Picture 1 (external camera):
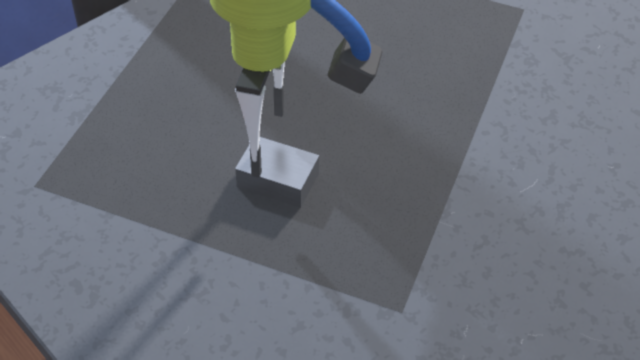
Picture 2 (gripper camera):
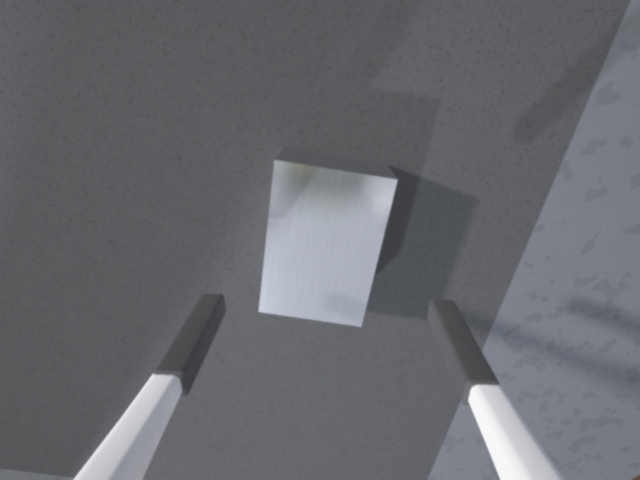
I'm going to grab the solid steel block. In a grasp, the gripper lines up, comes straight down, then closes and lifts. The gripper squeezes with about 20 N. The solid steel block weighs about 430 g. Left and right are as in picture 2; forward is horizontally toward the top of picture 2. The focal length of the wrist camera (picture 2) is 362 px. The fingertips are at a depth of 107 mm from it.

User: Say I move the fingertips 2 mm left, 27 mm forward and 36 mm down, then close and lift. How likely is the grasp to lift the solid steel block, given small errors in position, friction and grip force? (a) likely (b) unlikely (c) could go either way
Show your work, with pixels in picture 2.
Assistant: Open fingertips: (239, 183) and (407, 186)
Their height above the table: 11 mm
Way in: clear.
The fingers overlap it by 13 mm from their tips.
Width at the pads: 40 mm
Once gripped, the pads press on it about 5° from head-on.
Weight: about 430 g
Center of mass: (322, 237), 21 mm horizontally from the middle of where it's gripped
The pads can hold that.
Answer: a

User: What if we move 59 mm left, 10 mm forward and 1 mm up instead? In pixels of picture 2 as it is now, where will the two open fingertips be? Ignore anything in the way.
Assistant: (20, 273) and (226, 279)

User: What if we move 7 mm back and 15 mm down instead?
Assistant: (239, 296) and (414, 301)

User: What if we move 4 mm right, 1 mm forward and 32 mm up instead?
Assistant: (204, 380) and (483, 389)

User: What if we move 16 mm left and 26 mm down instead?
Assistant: (201, 263) and (366, 267)

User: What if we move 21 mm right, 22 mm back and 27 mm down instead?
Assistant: (304, 312) and (459, 317)

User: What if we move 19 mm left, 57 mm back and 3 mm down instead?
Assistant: (192, 427) and (354, 432)
